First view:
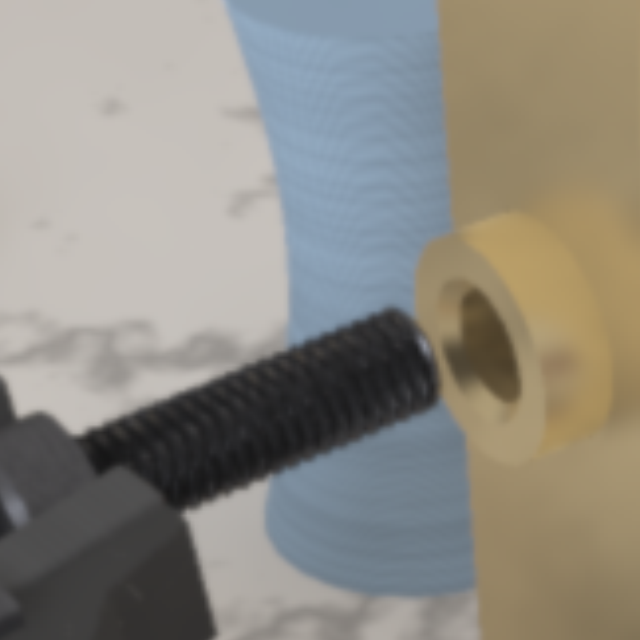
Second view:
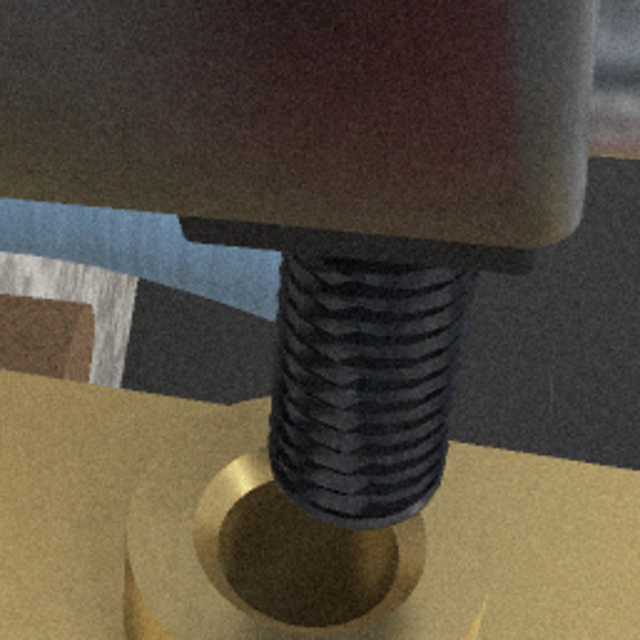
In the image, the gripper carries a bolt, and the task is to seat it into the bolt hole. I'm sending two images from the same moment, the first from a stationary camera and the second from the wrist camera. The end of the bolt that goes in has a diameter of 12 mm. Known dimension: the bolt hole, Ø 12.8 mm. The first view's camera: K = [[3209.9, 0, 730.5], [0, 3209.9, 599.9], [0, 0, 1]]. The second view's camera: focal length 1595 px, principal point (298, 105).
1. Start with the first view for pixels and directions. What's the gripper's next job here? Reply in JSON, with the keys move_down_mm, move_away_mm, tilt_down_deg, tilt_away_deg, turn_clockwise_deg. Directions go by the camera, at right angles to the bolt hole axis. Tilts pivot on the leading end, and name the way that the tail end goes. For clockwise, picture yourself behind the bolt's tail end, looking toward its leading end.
{"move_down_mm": 1.8, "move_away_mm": 1.3, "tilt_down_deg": -2, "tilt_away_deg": 0, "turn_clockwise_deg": 0}
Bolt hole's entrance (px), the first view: (478, 351)
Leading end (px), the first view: (412, 357)
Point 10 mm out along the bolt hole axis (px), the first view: (397, 381)
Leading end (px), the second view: (355, 461)
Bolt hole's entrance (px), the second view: (310, 532)
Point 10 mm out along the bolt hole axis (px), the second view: (325, 436)
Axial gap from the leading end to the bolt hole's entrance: 8.0 mm
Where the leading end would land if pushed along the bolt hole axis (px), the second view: (342, 538)
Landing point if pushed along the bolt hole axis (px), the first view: (477, 333)

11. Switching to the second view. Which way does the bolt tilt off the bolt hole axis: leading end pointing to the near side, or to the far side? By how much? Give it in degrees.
Far side, 1°
